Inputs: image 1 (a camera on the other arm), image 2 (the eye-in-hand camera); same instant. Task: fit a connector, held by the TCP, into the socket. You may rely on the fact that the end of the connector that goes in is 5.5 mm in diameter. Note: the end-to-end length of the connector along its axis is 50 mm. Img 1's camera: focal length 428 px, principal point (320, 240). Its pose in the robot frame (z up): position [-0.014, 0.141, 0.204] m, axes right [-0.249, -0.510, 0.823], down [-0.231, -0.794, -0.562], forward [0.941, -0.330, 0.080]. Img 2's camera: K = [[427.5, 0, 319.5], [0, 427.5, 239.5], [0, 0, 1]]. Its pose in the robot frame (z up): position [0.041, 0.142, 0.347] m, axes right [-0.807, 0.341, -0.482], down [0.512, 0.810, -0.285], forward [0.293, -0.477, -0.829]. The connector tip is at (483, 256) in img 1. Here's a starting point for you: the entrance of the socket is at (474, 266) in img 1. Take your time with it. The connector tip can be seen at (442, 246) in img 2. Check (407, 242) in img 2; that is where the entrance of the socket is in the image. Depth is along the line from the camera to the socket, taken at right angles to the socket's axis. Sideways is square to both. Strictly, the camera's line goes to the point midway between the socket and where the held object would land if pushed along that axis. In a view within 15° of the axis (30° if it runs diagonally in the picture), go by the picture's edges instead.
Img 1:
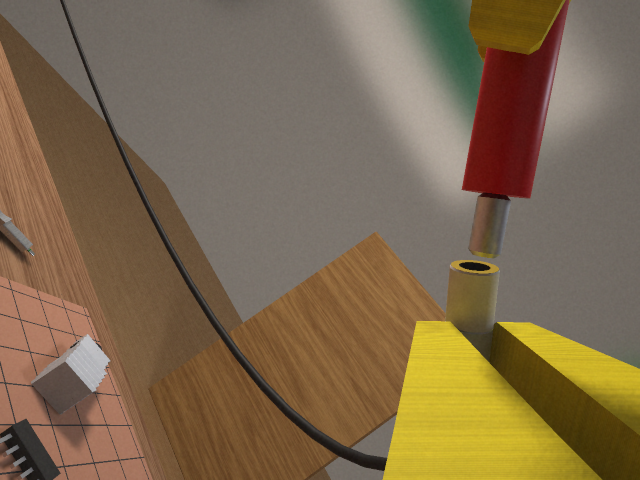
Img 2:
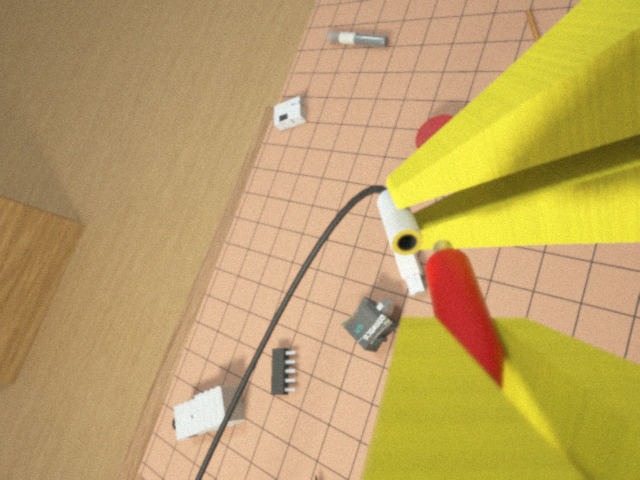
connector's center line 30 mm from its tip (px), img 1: (516, 81)
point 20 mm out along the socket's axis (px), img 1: (484, 164)
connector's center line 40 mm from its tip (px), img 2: (469, 345)
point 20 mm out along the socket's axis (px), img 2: (423, 286)
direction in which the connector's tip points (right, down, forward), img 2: [0.12, -0.46, 0.88]
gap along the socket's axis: 5 mm
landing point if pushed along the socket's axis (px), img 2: (437, 238)
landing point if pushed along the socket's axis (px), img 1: (480, 280)
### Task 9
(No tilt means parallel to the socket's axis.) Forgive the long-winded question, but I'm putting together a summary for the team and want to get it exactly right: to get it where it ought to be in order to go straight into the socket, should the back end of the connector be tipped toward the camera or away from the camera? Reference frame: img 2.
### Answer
Away
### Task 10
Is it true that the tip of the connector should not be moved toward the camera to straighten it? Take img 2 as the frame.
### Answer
No
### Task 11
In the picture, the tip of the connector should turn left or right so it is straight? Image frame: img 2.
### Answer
left
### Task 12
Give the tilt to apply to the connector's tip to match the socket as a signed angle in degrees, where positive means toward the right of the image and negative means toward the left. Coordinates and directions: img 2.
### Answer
-6°
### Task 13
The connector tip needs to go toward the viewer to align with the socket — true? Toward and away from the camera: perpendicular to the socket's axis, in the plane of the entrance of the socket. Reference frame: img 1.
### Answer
no
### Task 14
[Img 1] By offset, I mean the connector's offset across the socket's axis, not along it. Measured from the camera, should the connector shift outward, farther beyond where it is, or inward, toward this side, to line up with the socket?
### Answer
Outward
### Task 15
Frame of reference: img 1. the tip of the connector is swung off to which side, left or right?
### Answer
left
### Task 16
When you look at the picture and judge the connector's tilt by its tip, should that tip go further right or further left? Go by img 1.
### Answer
The tip should go further right.
